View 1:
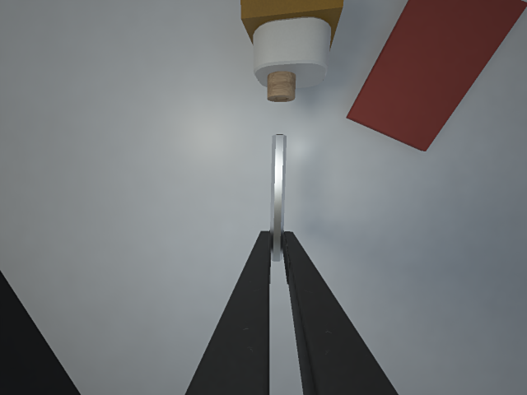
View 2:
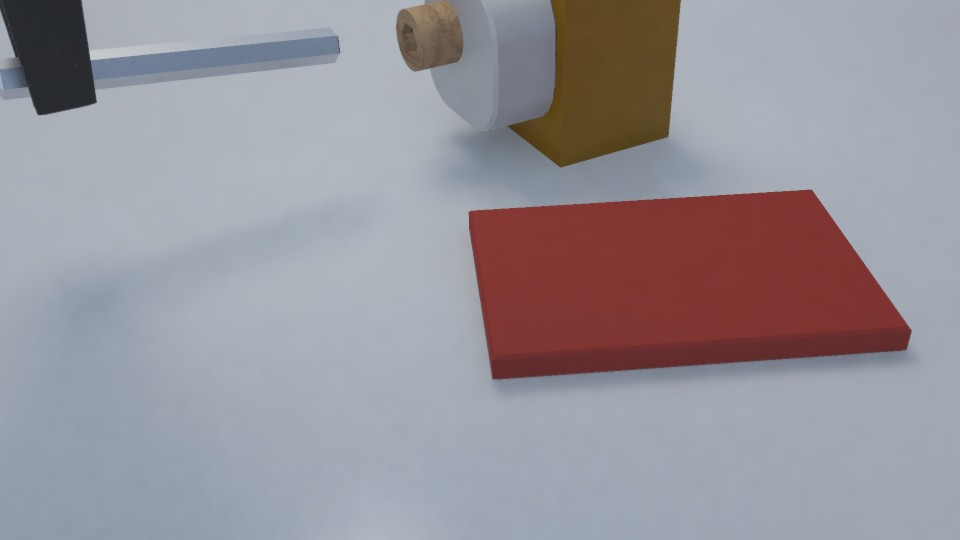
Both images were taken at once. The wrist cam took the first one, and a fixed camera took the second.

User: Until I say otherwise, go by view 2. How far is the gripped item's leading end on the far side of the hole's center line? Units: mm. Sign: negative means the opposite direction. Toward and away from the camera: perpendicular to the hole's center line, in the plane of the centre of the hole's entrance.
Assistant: -1.2

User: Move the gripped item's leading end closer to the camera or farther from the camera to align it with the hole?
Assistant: farther

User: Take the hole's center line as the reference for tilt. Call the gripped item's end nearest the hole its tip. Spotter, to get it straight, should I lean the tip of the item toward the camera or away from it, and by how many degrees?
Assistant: Toward the camera, 3°

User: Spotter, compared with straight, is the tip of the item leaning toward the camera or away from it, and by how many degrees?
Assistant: Away from the camera, 3°

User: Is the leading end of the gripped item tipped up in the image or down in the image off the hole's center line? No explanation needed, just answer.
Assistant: down

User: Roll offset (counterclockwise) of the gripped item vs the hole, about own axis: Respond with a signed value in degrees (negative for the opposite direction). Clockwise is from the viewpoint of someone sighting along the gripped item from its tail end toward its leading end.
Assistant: -9

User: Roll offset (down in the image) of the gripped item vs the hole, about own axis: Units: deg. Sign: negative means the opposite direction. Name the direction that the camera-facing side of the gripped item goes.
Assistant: 9
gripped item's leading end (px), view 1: [279, 135]
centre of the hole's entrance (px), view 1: [280, 98]
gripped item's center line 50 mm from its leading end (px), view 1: [277, 224]
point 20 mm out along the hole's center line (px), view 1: [279, 138]
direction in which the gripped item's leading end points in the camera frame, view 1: [0.02, -0.99, -0.14]
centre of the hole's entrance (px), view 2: [409, 40]
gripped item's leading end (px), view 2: [334, 45]
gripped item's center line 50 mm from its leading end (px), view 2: [108, 68]
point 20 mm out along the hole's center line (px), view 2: [330, 57]
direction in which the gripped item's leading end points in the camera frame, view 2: [0.87, -0.19, 0.45]
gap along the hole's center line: 18.6 mm
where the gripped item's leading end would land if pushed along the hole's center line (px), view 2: [408, 29]
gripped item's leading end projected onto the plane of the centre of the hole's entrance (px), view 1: [280, 97]

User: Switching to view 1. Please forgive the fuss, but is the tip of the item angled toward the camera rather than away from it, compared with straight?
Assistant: No
